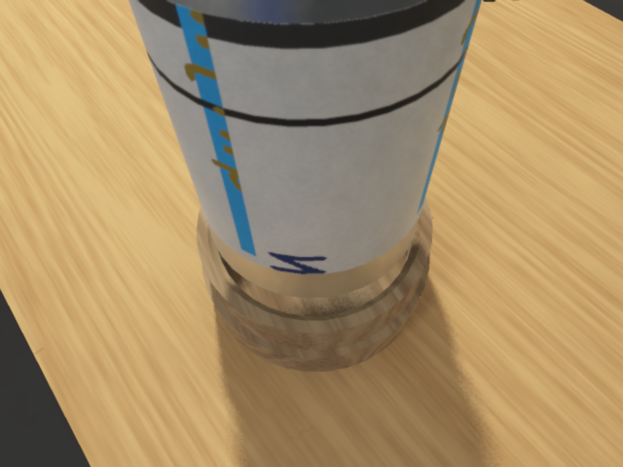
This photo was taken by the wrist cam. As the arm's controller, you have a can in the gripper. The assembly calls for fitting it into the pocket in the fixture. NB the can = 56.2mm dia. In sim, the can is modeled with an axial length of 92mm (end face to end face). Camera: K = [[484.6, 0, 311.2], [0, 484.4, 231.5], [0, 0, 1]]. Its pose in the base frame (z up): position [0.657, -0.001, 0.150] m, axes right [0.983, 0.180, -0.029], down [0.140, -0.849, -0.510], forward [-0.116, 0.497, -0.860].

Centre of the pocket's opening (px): (313, 219)
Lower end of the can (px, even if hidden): (312, 208)
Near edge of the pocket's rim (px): (318, 313)
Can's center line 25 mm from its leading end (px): (311, 143)
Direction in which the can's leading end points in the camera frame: [0.02, 0.55, 0.83]
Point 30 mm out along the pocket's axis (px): (310, 152)
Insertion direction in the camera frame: [0.03, 0.51, 0.86]
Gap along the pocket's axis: 9 mm
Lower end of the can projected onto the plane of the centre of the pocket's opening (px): (313, 224)
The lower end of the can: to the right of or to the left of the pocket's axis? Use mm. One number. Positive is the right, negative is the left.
0
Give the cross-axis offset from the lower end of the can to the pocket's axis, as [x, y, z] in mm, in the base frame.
[-0.3, 1.7, 0.0]
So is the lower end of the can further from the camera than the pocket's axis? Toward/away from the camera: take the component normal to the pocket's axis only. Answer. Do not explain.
No
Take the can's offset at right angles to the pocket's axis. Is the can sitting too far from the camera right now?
No
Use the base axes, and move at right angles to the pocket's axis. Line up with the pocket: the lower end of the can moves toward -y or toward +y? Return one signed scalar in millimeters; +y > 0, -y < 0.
2
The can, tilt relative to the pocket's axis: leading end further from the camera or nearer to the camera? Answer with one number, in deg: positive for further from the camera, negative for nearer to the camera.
-2.8
